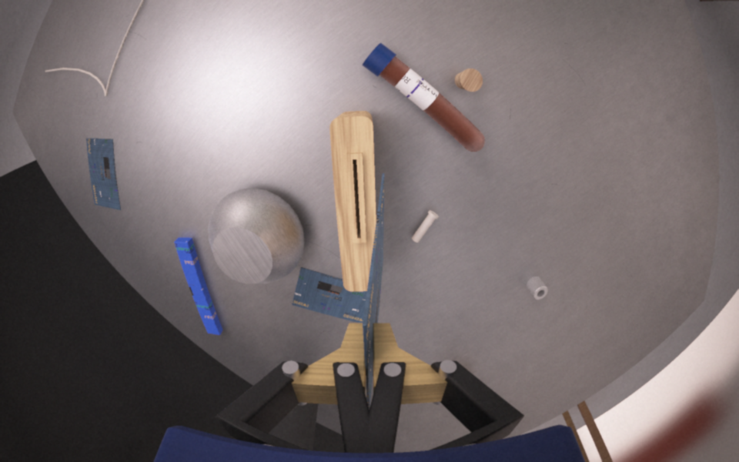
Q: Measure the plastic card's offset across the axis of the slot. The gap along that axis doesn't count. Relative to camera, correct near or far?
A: Far

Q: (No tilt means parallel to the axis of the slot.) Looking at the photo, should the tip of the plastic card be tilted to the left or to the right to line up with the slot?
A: To the left.

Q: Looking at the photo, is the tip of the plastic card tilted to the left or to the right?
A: To the right.

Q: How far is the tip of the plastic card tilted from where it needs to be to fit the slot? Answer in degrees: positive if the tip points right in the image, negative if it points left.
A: +5°

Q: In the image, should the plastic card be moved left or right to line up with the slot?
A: Left

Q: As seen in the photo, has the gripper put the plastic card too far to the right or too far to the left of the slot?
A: It has put it too far to the right.

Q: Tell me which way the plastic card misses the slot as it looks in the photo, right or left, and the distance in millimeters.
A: Right, 15.1 millimeters

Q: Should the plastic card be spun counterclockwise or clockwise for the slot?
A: Counterclockwise

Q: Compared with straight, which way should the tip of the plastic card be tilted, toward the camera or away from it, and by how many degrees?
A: Away from the camera, 8°

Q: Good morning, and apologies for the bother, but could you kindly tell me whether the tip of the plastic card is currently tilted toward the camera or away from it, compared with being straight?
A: Toward

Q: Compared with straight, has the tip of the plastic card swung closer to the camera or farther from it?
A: closer
